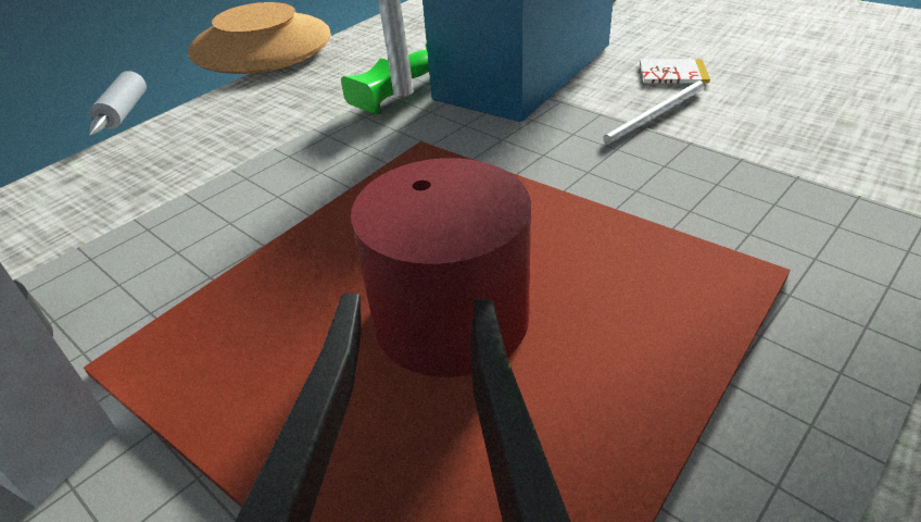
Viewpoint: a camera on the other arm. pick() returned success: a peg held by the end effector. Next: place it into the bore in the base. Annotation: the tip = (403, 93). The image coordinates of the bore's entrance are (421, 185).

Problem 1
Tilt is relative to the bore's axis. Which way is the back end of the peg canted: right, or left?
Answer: It's canted left.

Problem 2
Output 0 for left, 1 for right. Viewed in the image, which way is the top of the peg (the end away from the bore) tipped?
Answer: 0

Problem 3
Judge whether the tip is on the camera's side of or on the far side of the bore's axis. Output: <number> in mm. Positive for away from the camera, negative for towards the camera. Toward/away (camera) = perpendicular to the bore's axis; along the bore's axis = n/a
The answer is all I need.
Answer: -2.4

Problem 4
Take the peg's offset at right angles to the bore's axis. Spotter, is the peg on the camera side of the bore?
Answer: Yes

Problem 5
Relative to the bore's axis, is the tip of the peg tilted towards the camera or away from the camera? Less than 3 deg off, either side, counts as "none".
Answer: none

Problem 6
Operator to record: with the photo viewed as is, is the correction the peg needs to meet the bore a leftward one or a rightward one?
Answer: Rightward

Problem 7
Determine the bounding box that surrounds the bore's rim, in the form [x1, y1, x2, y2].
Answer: [412, 180, 430, 190]

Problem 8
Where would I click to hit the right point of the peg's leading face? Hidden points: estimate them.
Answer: (413, 91)

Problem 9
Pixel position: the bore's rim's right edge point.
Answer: (430, 184)

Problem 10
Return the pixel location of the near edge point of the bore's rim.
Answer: (422, 190)

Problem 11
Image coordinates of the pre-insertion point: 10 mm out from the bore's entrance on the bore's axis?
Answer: (417, 153)

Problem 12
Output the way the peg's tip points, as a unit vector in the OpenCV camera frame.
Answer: [0.08, 0.77, 0.64]

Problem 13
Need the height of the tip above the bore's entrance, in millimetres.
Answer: 28.7 mm

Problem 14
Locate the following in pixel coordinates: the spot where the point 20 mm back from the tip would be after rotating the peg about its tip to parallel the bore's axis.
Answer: (393, 9)

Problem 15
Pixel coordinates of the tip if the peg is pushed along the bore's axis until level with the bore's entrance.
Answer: (415, 190)
